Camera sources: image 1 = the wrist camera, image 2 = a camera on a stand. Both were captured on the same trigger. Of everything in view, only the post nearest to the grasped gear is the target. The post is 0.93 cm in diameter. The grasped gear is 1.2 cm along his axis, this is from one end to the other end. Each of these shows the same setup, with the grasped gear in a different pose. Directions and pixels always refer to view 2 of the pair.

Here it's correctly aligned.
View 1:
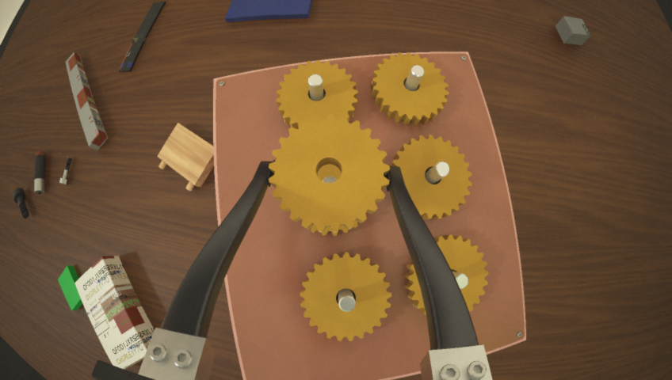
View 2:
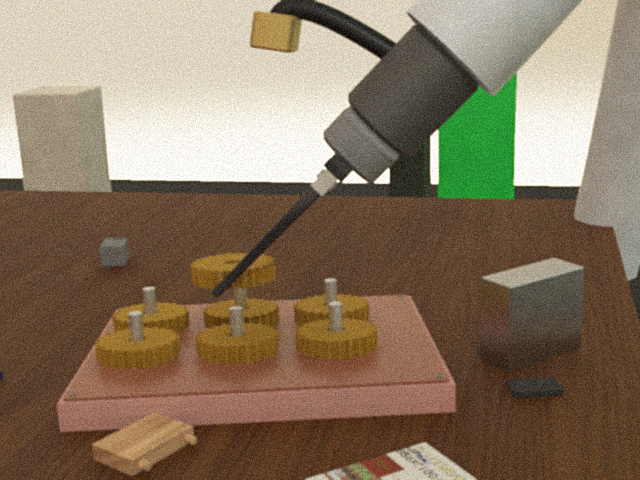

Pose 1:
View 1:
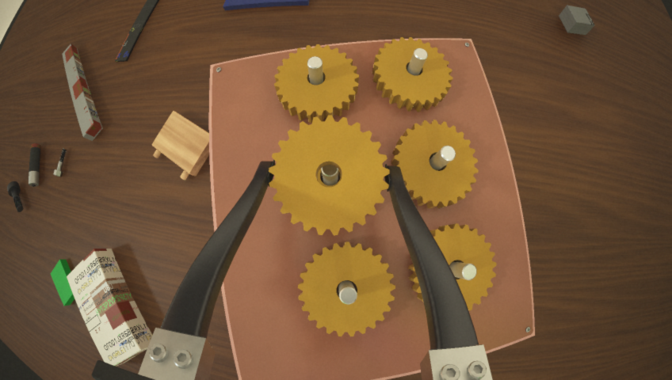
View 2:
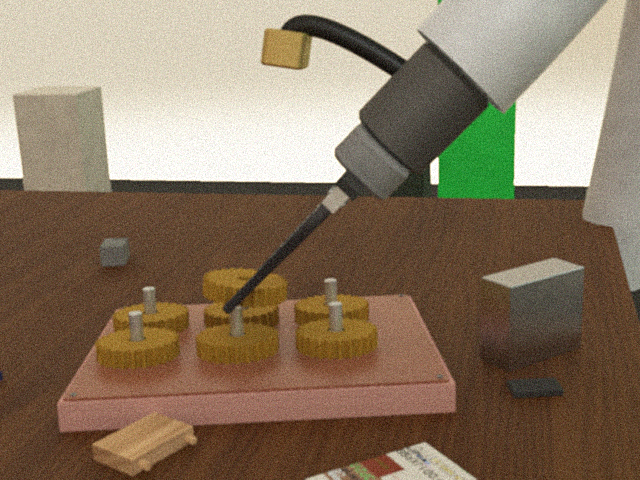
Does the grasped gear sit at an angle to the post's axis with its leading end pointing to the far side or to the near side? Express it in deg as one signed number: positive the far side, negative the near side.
1.3
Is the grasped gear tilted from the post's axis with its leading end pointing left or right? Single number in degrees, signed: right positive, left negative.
-7.0
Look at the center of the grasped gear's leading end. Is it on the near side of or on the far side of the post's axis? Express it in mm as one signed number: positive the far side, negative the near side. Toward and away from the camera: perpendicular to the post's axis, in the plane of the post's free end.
-1

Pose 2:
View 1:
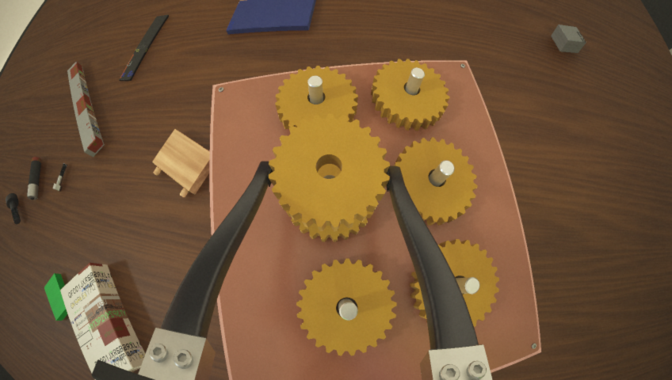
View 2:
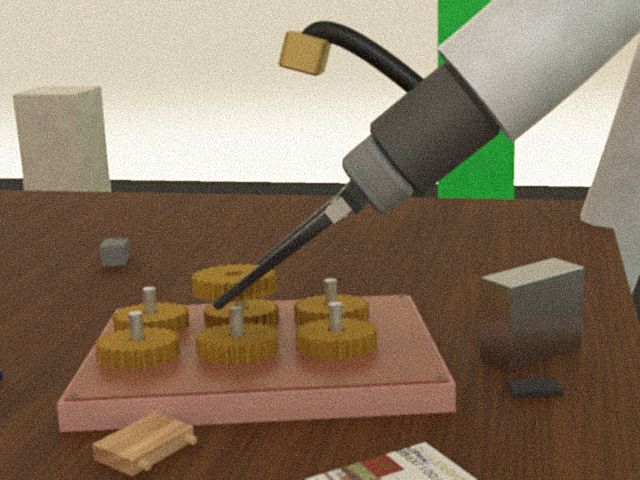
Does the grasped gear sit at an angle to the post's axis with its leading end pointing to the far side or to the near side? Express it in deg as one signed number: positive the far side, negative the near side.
0.3
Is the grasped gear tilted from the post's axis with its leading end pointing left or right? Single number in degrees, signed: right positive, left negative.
-0.1
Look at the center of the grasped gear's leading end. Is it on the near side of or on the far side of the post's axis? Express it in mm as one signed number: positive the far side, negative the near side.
0

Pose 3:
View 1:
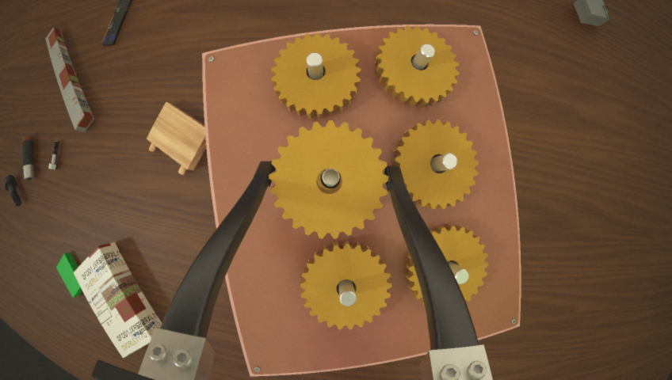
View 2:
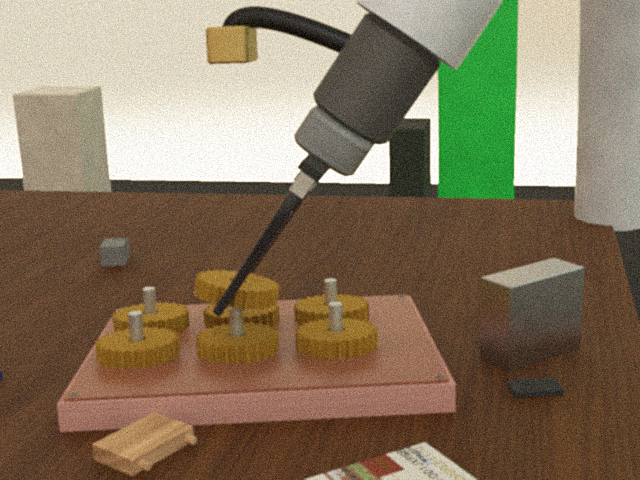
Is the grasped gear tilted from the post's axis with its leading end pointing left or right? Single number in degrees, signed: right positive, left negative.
-10.6
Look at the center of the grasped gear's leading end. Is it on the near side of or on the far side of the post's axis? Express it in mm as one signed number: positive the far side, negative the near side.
-1

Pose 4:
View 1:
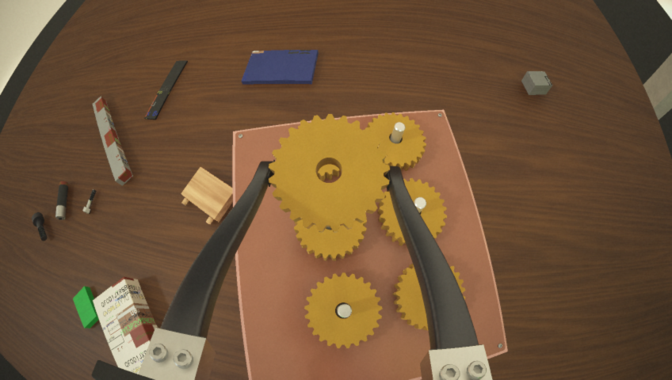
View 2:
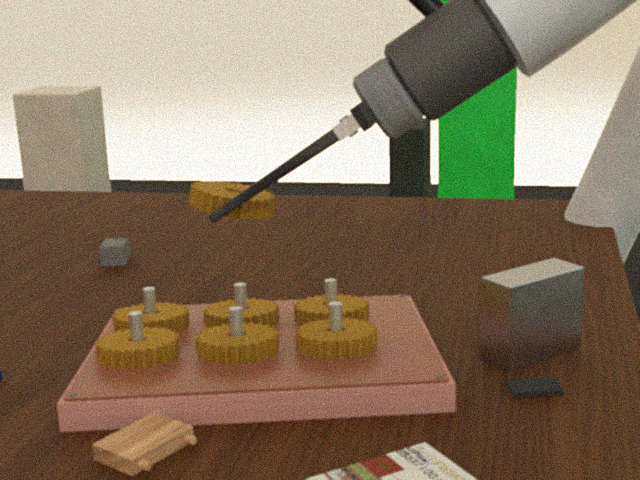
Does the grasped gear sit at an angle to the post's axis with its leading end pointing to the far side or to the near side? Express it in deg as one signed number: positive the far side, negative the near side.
3.4
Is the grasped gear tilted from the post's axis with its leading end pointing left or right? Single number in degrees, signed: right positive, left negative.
-11.4
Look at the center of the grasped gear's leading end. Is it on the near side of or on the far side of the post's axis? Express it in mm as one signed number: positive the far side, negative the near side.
-1
